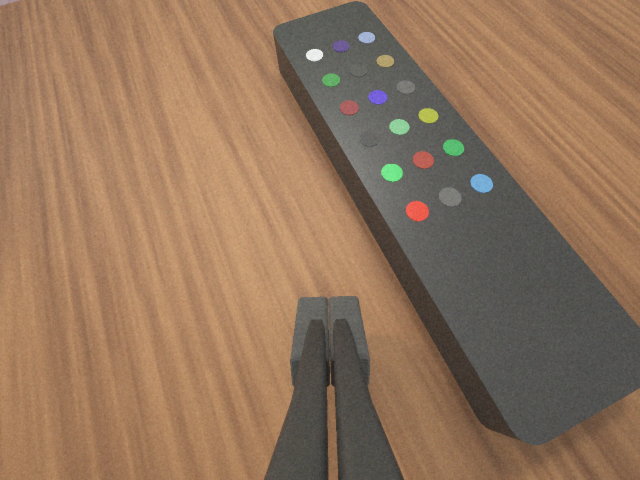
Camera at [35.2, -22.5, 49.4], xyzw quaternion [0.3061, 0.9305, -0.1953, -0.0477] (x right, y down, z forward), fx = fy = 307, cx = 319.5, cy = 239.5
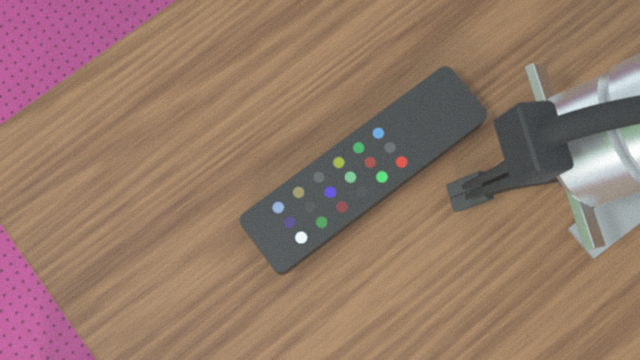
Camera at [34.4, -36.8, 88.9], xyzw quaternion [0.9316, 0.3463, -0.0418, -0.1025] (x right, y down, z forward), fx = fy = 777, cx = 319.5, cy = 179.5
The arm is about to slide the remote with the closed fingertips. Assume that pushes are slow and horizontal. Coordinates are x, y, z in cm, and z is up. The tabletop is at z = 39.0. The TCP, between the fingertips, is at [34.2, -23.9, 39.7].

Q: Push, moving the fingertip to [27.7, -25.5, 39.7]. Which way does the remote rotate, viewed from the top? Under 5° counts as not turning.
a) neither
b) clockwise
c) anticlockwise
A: c
